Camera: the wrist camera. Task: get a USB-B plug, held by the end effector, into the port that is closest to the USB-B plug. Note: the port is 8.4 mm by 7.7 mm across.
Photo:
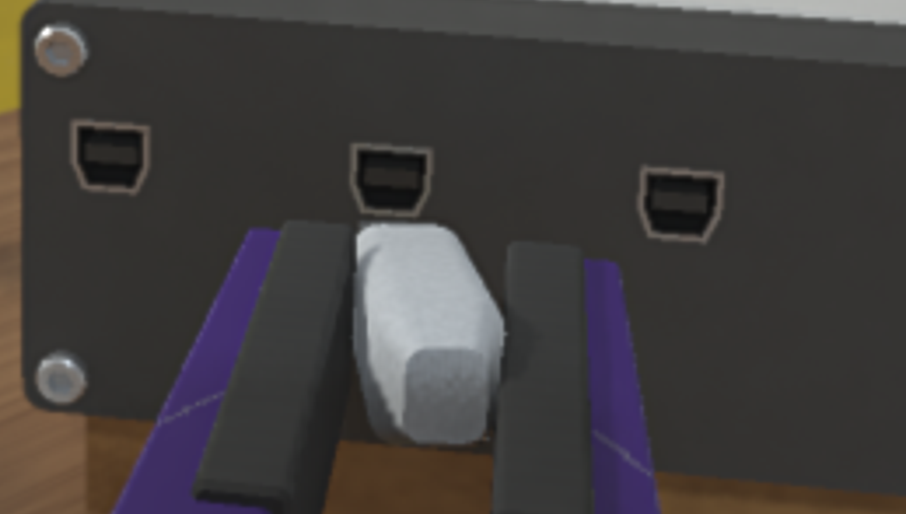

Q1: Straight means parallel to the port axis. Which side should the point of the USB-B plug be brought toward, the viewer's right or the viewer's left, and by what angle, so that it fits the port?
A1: The viewer's right, 8°
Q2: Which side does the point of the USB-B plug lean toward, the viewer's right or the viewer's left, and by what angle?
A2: The viewer's left, 8°
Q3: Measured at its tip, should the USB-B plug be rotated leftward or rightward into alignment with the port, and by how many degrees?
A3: Rightward, 8°
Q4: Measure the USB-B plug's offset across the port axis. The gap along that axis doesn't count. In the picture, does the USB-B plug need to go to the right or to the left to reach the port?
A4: It needs to go to the left.
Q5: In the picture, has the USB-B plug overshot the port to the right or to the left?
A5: It has overshot to the right.
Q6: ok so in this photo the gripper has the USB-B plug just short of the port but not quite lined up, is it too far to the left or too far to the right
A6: too far to the right
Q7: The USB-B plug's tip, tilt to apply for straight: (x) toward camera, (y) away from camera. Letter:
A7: x
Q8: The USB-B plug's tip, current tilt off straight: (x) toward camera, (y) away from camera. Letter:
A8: y
